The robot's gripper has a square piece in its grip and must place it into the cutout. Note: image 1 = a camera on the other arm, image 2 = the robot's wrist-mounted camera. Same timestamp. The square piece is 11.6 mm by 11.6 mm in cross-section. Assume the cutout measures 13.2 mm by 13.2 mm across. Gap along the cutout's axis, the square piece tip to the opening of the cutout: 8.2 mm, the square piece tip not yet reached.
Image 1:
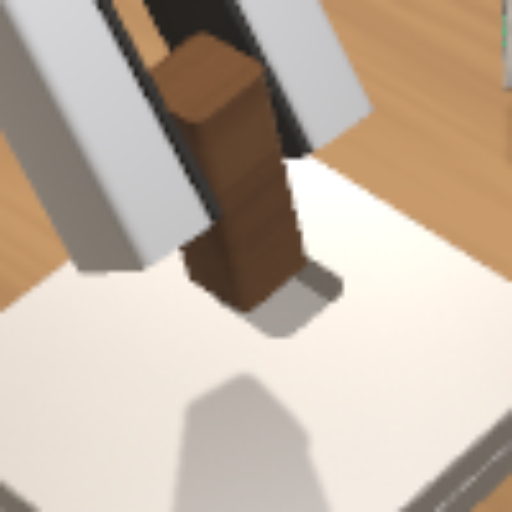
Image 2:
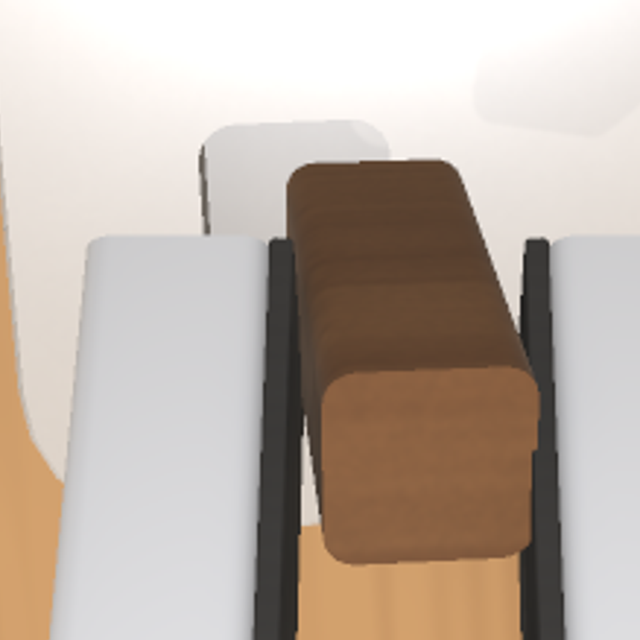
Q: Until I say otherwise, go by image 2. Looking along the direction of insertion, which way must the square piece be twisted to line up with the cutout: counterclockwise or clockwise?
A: counterclockwise
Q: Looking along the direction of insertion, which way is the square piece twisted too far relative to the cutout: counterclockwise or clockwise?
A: clockwise
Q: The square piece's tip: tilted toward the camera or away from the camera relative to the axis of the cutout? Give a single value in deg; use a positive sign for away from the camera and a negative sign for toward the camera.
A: -6
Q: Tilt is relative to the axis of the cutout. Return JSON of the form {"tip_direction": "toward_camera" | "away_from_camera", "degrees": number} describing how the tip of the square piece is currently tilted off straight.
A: {"tip_direction": "toward_camera", "degrees": 6}
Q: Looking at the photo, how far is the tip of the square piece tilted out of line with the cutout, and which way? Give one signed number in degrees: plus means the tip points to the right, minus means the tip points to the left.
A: -5°
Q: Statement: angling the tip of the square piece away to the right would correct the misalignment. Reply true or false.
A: true
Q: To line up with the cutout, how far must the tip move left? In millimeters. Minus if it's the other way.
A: 5.2
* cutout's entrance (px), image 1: (277, 288)
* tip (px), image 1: (247, 267)
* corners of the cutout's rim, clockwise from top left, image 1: (203, 292), (275, 234), (352, 285), (280, 345)
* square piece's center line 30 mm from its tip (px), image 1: (201, 87)
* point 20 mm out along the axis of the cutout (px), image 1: (274, 176)
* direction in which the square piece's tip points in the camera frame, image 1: [0.17, 0.71, 0.69]
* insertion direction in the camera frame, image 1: [0.03, 0.70, 0.71]
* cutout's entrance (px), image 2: (297, 214)
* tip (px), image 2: (374, 243)
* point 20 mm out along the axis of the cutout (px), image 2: (289, 300)
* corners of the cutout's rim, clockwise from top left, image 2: (196, 126), (388, 117), (396, 301), (208, 309)
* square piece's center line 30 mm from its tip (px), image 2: (426, 453)
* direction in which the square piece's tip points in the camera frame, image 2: [-0.11, -0.39, 0.92]
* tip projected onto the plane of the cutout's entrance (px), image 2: (373, 211)
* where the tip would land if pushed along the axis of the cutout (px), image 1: (249, 312)
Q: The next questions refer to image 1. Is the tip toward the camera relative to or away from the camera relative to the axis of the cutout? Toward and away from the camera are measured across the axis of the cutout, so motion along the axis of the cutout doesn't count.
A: toward
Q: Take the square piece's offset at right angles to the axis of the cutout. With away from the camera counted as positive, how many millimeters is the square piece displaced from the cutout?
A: -3.8 mm
